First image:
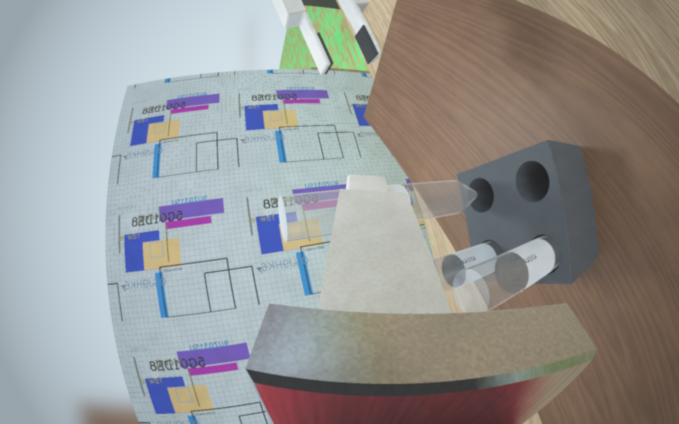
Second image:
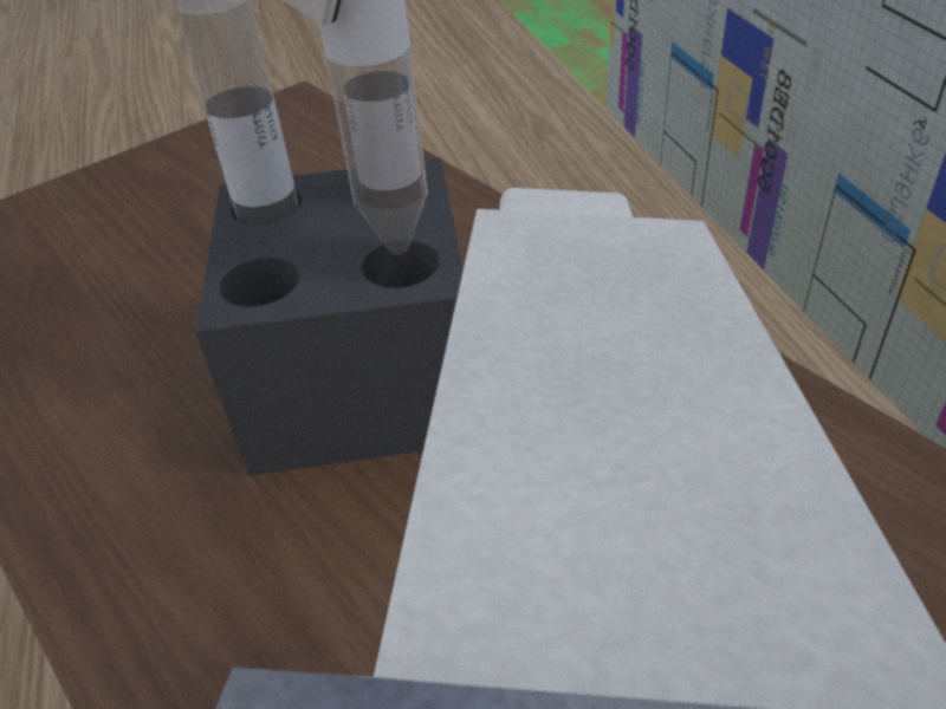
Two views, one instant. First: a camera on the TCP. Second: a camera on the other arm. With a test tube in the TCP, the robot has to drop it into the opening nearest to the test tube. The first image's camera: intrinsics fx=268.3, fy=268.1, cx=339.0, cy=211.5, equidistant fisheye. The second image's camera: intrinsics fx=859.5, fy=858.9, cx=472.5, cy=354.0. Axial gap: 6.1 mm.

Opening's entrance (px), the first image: (480, 195)
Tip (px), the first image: (474, 194)
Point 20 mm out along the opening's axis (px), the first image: (461, 198)
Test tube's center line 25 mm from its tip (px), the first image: (449, 197)
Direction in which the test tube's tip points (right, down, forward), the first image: [0.93, -0.12, 0.35]
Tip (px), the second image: (398, 249)
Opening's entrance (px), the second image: (400, 263)
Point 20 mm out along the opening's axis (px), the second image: (392, 209)
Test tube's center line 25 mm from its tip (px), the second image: (387, 178)
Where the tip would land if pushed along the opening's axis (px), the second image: (401, 265)
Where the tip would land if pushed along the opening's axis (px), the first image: (479, 193)

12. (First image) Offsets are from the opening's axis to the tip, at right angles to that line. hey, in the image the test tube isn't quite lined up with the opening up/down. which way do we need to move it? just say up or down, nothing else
down

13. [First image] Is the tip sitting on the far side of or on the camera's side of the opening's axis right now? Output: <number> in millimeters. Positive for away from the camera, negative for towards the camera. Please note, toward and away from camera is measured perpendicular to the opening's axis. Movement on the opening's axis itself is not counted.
0

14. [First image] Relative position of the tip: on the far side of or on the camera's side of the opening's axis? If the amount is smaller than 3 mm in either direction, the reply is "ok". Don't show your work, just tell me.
ok

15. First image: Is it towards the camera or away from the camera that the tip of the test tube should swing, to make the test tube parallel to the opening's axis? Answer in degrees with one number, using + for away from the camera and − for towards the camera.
0

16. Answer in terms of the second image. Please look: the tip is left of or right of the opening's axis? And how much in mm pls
0 mm
